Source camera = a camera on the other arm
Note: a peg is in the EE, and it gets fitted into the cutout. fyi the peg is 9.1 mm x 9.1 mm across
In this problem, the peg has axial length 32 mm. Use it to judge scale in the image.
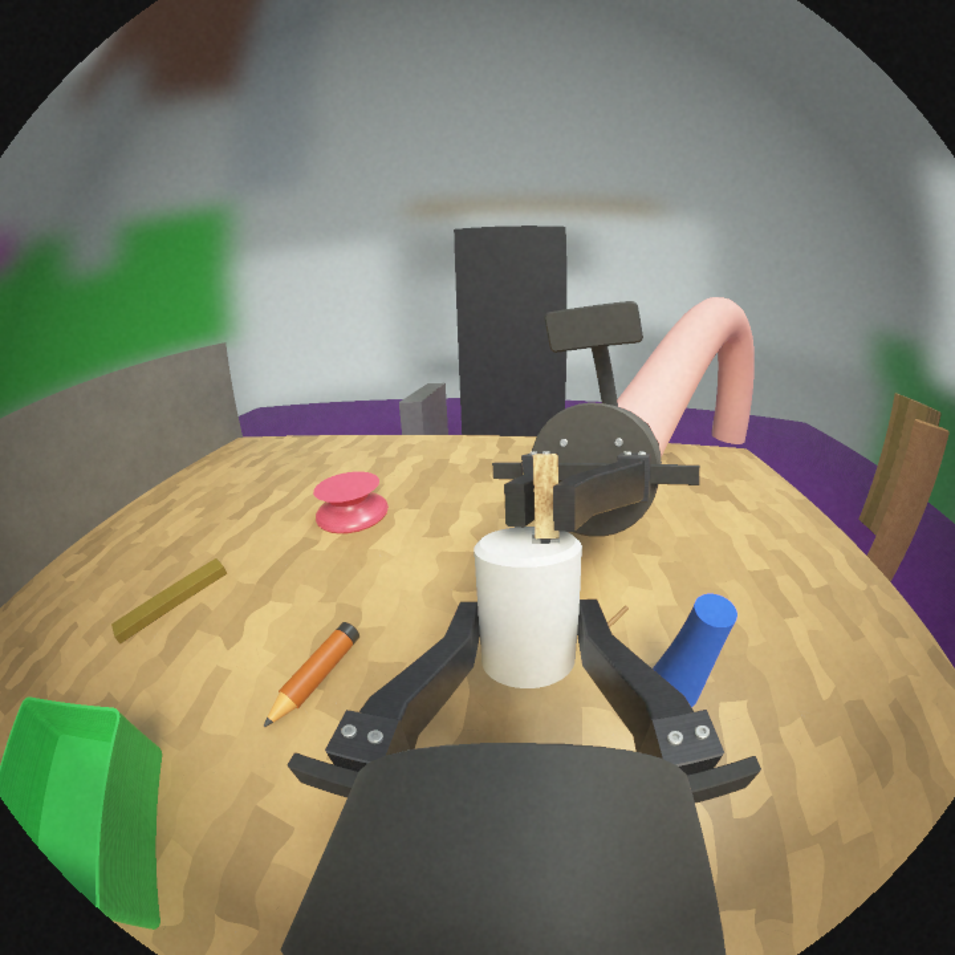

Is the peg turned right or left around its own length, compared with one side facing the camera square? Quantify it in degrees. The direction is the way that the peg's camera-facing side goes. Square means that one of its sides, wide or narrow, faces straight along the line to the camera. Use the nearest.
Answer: right, 2.8°

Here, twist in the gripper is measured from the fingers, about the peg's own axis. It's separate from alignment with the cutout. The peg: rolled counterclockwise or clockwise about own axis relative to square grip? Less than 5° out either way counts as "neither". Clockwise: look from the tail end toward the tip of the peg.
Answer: counterclockwise

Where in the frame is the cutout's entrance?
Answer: (545, 539)

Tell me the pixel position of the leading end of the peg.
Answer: (546, 534)

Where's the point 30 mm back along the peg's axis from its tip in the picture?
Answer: (545, 459)

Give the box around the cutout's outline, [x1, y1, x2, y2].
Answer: [532, 534, 559, 543]

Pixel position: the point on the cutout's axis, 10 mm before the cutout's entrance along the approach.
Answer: (545, 514)

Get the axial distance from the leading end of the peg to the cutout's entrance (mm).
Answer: 1.7 mm

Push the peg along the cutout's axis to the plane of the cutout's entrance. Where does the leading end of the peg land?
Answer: (546, 538)

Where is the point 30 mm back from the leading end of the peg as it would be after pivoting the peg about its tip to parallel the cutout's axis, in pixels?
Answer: (545, 459)

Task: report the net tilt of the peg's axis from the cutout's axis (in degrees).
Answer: 0.0°
